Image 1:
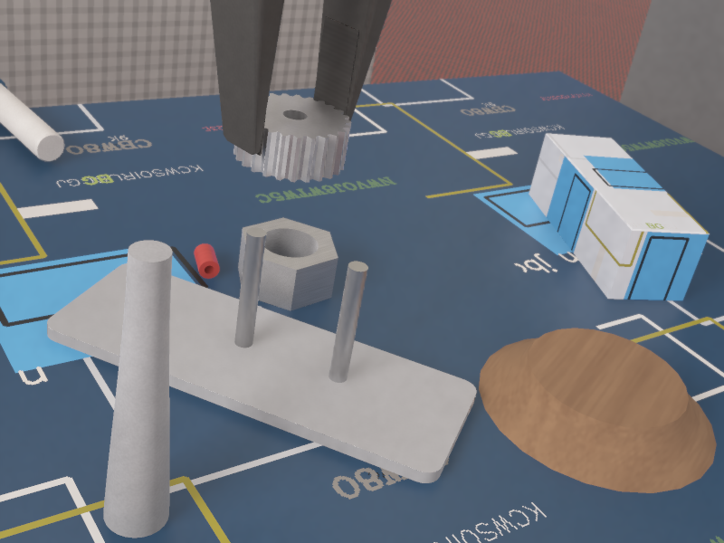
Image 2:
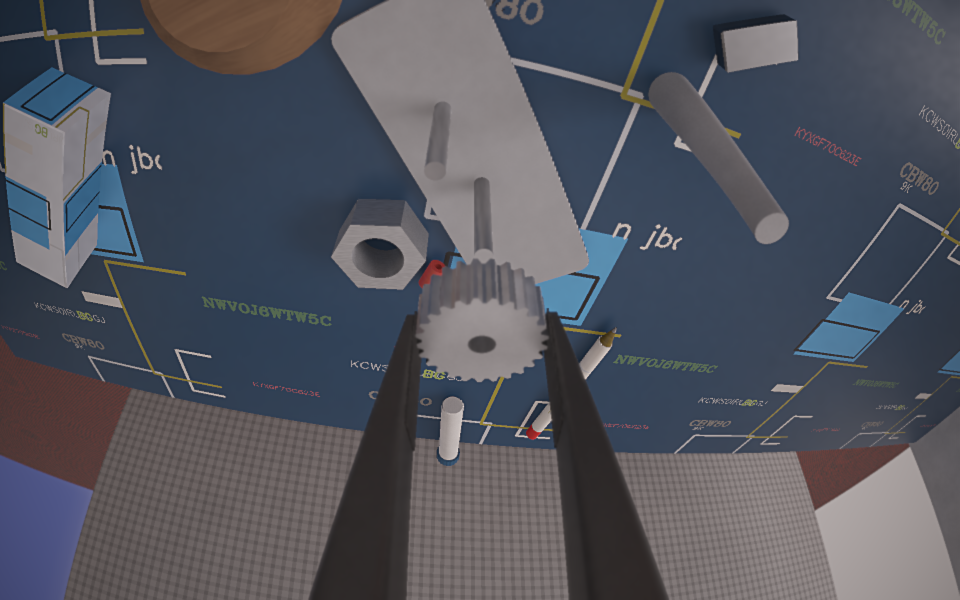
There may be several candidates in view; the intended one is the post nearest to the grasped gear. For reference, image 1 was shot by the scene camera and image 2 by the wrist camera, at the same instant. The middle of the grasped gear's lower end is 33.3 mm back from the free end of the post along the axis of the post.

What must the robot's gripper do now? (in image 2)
Move the grasped gear 1.2 mm to the right and 9.9 mm further from the camera. Then push it straight on.
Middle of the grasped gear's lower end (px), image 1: (289, 157)
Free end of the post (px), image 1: (256, 232)
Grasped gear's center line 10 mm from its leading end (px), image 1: (293, 129)
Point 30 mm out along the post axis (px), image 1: (265, 155)
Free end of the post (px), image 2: (483, 256)
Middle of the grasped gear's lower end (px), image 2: (481, 304)
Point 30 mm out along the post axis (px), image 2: (485, 318)
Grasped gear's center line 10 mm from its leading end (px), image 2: (481, 330)
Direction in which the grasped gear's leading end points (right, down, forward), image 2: [-0.01, -0.72, 0.69]
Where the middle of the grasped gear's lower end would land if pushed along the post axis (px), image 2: (479, 235)
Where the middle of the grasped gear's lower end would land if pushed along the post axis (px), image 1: (278, 243)
